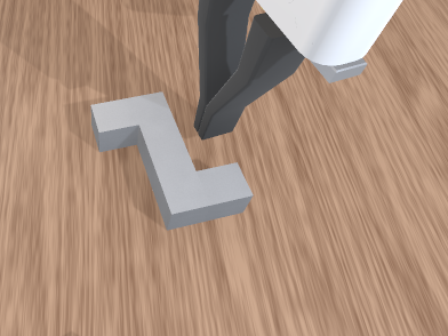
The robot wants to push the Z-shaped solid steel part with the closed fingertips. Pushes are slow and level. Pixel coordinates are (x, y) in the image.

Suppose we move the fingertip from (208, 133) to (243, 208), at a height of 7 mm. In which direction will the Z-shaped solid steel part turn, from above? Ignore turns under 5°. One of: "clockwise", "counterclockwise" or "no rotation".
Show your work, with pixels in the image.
In the image, it goes mostly down.
The center of mass is at (164, 157).
The push's line passes right of the center of mass.
Pushing down, right of the center of mass, turns it clockwise.
Answer: clockwise
